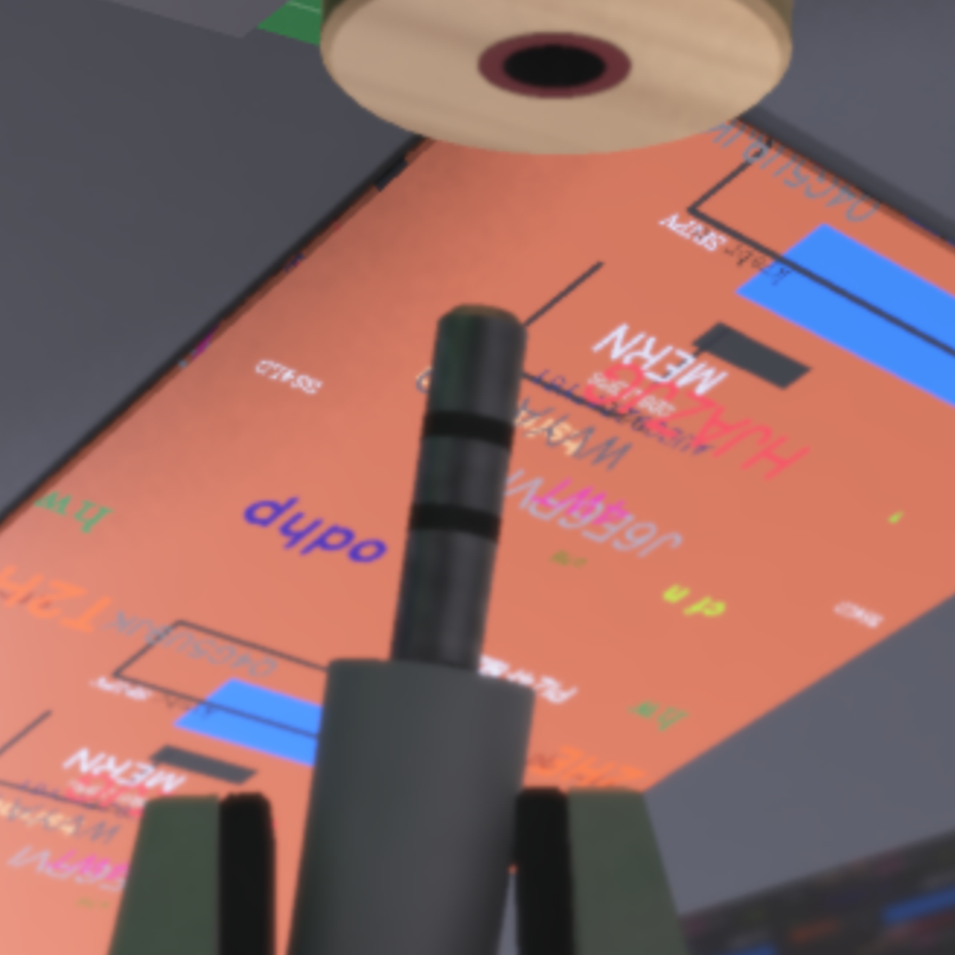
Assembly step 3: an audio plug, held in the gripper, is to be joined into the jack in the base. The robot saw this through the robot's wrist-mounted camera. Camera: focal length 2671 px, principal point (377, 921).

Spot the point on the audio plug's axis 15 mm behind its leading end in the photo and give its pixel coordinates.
(428, 703)
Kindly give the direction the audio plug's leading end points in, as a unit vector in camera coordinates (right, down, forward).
[0.14, -0.99, 0.03]
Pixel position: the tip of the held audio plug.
(485, 313)
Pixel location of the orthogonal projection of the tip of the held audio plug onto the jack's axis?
(546, 313)
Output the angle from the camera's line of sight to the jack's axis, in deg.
66
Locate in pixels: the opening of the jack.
(554, 65)
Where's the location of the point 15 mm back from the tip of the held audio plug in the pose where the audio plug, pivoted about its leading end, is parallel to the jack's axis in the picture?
(471, 702)
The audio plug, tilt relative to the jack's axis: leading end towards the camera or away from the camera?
towards
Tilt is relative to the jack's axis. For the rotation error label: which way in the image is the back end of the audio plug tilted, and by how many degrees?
Left, 6°
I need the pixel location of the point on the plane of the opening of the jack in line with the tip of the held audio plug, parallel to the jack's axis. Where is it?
(493, 66)
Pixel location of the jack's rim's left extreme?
(501, 64)
